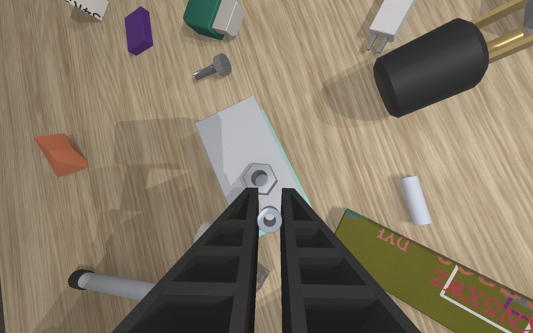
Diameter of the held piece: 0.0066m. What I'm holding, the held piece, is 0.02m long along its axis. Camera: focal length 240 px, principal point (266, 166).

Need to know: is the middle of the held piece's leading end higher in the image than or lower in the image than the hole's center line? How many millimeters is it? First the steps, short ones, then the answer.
Leading end at (269, 215), hole at (259, 178)
Gap along the axis ≈ 13.0 mm
Pushed straight in, it lands at (273, 215)
Its miss has a component of 37.5 px down in the image
Scale that way ≈ 2.48 px/mm
Offset = 37.5 / 2.48 = 15.1 mm
=> lower, 15.1 mm
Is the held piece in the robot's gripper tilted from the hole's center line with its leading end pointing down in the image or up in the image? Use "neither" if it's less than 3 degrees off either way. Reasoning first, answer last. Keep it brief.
Leading end at (269, 215)
10 mm back along its center line: (269, 217)
If it were straight, that would be at (266, 215)
The difference has a component of 2.6 px down in the image
At about 3.36 px/mm, that's 2.6 / 3.36 = 0.8 mm
Its back end leans asin(0.8 / 10) = 5° that way, so its leading end points up in the image
=> up
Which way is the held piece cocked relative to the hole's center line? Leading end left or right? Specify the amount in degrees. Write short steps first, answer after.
Leading end at (269, 215)
10 mm back along its center line: (269, 217)
If it were straight, that would be at (266, 215)
The difference has a component of 3.4 px right
At about 3.27 px/mm, that's 3.4 / 3.27 = 1.0 mm
Its back end leans asin(1.0 / 10) = 6° that way, so its leading end points left
=> left, 6 degrees
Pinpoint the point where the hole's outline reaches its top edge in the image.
(259, 169)
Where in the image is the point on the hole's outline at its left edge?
(251, 178)
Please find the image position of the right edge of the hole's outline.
(267, 178)
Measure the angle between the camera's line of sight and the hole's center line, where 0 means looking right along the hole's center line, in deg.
13 degrees
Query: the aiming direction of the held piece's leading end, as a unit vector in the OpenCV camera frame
[0.01, 0.13, 0.99]
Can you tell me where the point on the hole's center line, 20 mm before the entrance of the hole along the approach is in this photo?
(250, 168)
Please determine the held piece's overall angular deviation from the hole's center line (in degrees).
7 degrees
